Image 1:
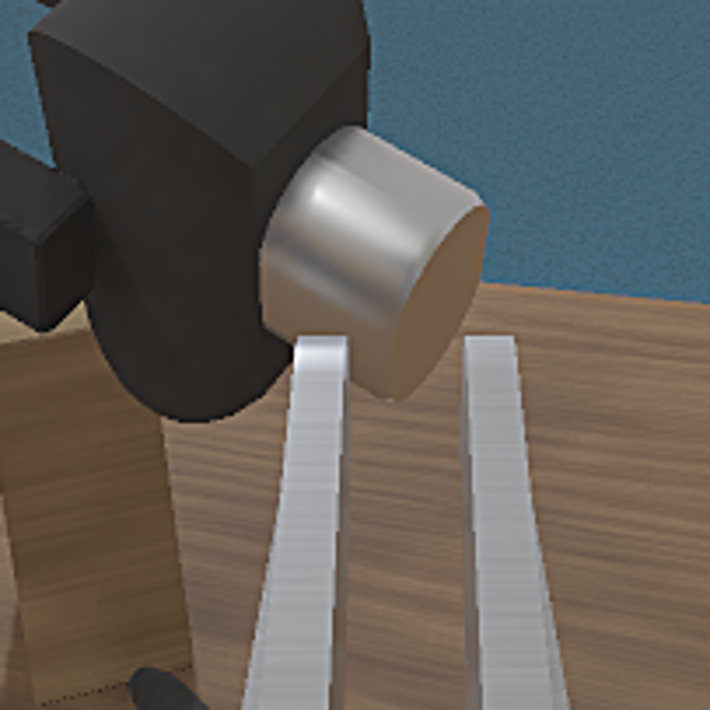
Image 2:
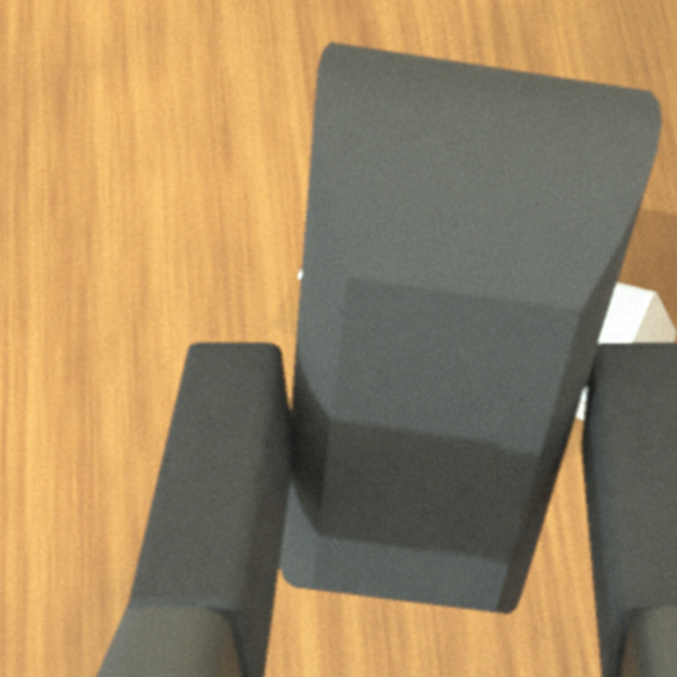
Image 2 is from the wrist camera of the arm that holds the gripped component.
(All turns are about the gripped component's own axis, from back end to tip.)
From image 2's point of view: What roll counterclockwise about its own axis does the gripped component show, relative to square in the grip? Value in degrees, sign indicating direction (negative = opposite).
-8
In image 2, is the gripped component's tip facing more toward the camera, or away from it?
away
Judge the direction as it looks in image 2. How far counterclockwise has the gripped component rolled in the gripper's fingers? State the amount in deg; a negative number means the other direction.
-8
